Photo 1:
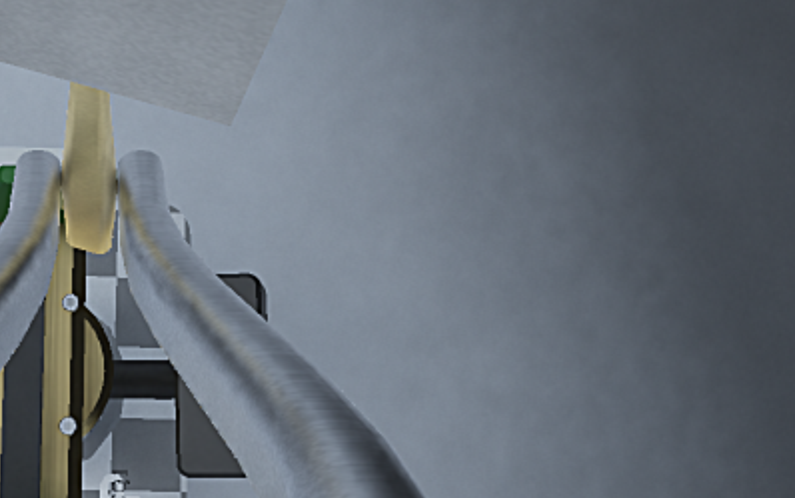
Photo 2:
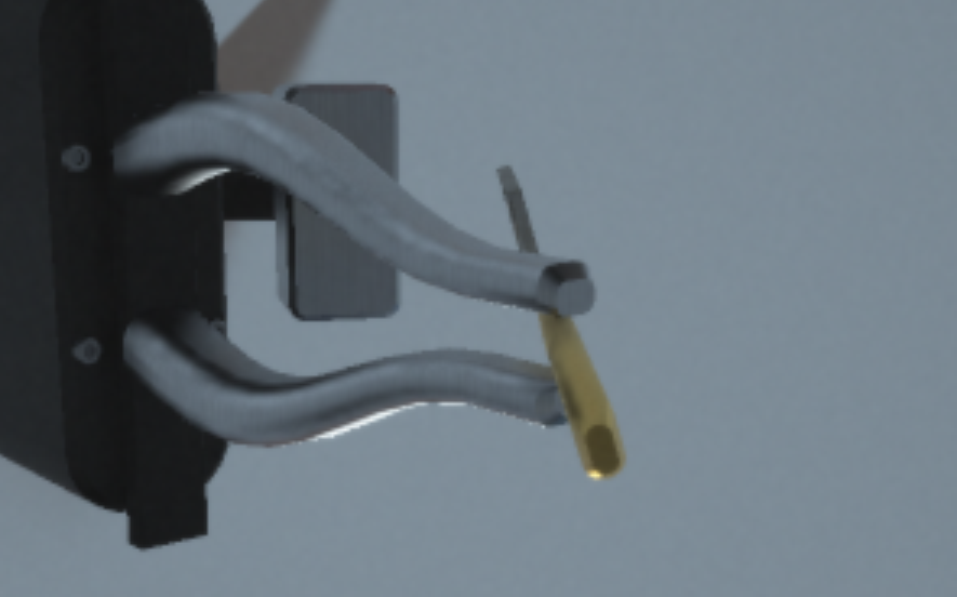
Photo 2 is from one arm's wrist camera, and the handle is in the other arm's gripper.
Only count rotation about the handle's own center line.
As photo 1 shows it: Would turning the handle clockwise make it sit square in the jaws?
no
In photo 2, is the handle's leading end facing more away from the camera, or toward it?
toward
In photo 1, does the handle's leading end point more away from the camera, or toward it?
away
